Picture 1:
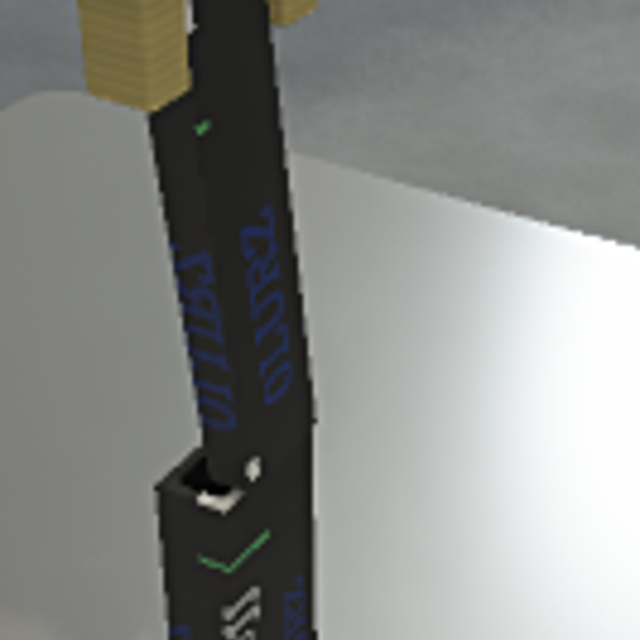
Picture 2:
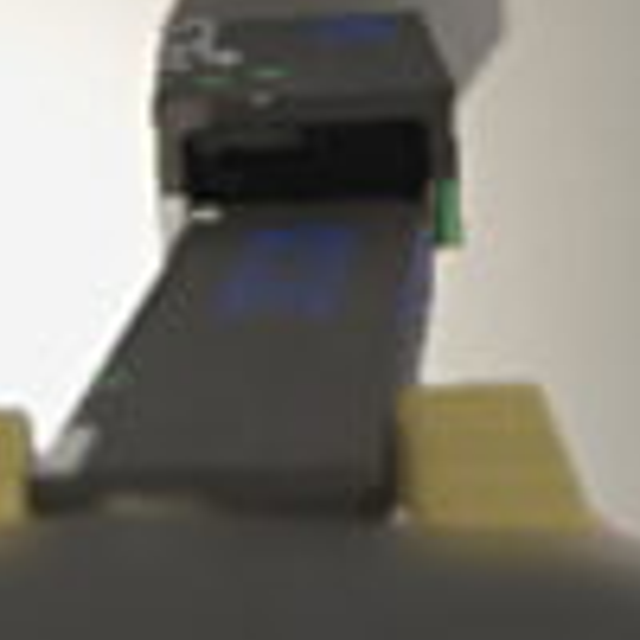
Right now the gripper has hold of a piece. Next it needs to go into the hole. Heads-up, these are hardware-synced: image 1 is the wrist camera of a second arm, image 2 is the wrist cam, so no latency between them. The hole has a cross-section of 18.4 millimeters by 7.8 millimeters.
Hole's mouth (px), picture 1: [234, 457]
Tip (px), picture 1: [264, 455]
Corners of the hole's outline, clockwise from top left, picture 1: [176, 481], [247, 419], [291, 434], [222, 498]
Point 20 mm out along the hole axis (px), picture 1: [228, 340]
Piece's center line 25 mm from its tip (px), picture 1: [244, 312]
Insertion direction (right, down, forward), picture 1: [0.00, 0.75, 0.66]
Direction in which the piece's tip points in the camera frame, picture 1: [0.07, 0.70, 0.71]
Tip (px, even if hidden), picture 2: [312, 251]
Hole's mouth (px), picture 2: [306, 177]
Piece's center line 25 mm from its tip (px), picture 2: [286, 321]
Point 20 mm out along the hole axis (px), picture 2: [314, 231]
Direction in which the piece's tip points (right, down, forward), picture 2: [0.11, -0.21, 0.97]
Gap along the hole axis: 2.2 mm
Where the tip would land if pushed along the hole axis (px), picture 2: [311, 245]
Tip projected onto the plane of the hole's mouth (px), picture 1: [265, 467]
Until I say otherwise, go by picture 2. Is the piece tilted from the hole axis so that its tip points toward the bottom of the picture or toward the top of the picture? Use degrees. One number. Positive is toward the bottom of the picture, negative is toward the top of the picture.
1
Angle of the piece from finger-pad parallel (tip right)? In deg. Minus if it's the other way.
6
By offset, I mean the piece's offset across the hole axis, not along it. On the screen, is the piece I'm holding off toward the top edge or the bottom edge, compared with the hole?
bottom
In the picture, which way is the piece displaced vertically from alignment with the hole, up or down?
Down
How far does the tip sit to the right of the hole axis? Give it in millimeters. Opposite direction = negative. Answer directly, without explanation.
0.4
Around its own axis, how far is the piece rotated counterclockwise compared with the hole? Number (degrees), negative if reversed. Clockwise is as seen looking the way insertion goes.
-1
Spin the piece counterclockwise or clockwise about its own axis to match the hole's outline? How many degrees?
1° counterclockwise
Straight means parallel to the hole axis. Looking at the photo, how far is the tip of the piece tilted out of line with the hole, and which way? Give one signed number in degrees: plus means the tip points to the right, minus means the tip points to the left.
6°
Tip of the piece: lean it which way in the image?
Left
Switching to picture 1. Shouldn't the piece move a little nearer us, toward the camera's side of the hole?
No
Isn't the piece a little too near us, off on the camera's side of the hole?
Yes
